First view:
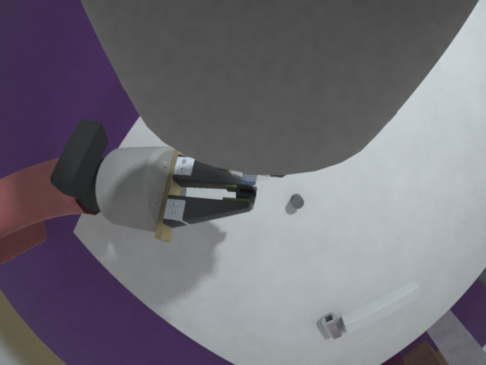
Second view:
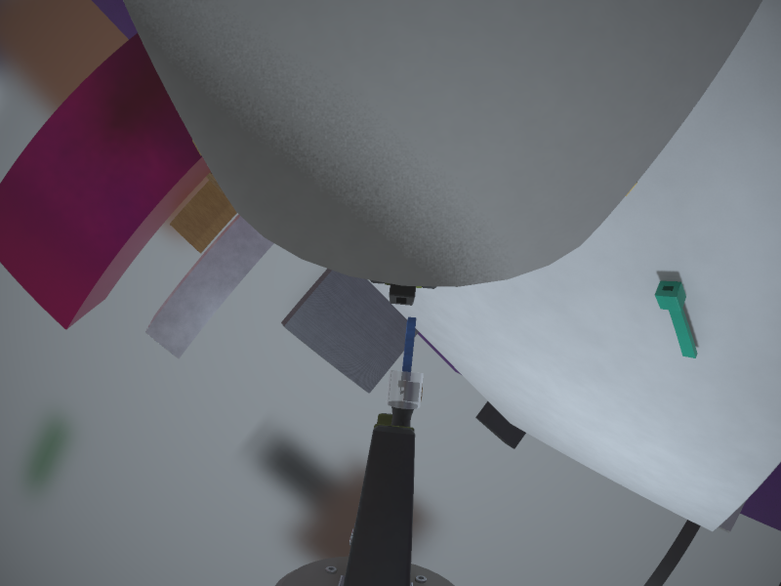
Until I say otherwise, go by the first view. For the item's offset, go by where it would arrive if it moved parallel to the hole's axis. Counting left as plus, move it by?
1 mm

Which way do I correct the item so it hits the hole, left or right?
left

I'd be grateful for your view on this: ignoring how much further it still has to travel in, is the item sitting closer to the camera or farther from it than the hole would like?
farther
